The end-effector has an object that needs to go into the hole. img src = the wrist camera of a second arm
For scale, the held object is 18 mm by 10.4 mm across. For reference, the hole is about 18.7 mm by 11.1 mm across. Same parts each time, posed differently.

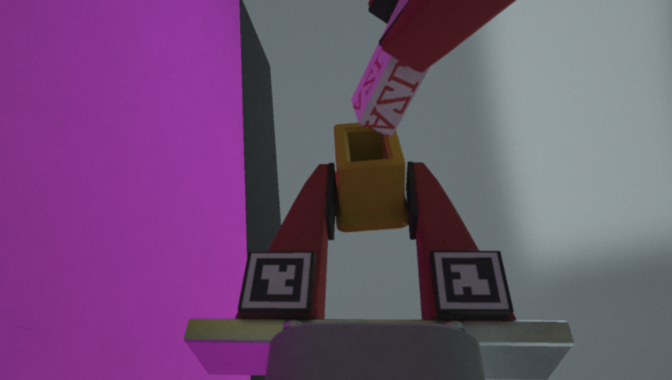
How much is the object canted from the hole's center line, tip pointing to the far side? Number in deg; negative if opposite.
-8.6

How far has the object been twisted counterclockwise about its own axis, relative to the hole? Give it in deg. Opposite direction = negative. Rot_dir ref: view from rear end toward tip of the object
2.1

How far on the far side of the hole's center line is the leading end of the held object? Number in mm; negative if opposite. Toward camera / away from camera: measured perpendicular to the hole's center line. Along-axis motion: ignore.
-3.9

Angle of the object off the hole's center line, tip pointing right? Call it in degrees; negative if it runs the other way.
-28.4

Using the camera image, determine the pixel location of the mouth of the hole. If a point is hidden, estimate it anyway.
(367, 142)

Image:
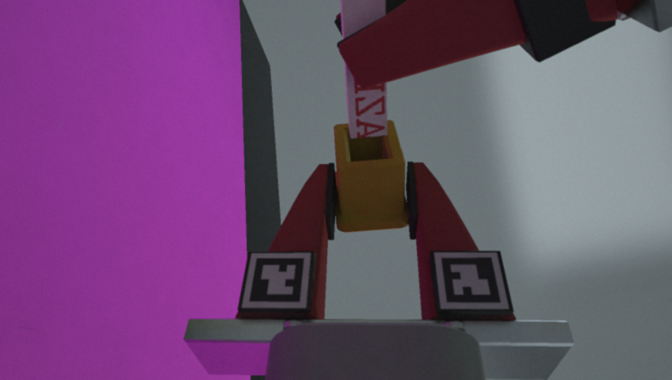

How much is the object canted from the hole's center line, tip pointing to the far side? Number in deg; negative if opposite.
0.0

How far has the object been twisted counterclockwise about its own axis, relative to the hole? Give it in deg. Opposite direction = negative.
0.0

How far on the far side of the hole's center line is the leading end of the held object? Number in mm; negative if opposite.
0.0

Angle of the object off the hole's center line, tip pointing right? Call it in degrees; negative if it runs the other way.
0.0

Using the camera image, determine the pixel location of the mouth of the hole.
(367, 142)

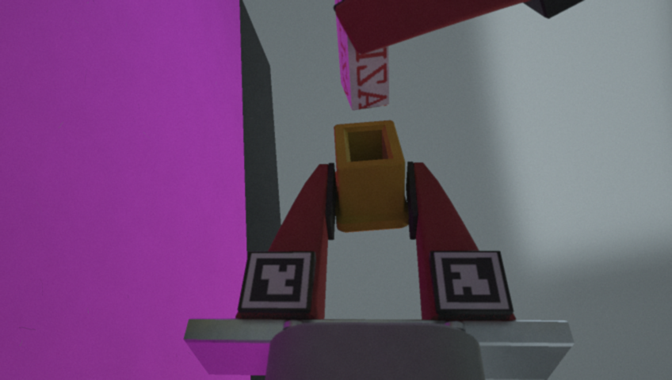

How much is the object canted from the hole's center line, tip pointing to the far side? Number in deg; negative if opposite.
1.5

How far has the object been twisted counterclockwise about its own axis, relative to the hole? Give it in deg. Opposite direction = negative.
7.1

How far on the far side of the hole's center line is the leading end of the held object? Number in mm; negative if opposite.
0.0

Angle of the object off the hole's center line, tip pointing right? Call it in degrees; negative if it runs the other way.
0.1

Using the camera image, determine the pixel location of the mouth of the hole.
(367, 142)

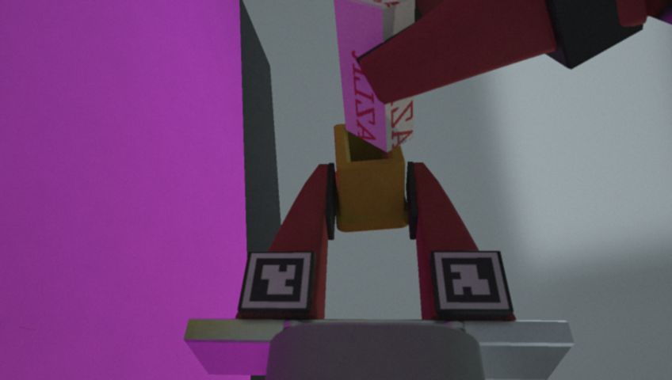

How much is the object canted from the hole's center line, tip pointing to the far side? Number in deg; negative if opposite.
1.8

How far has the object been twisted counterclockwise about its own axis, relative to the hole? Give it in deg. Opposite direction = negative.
35.9

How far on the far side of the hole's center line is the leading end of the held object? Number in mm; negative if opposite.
-4.8

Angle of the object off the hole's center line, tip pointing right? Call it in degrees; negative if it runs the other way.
1.1

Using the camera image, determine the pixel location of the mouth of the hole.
(367, 142)
